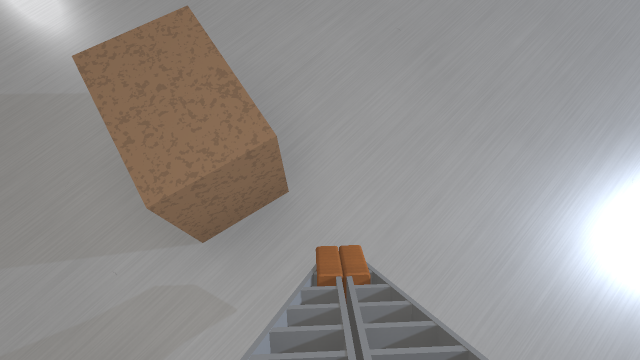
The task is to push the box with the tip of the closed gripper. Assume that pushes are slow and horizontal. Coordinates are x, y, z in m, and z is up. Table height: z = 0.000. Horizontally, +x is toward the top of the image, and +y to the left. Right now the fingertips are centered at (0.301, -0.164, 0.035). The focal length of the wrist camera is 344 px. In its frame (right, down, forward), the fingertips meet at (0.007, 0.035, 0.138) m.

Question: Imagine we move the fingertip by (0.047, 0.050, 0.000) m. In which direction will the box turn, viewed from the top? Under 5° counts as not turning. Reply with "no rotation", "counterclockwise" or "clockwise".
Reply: no rotation
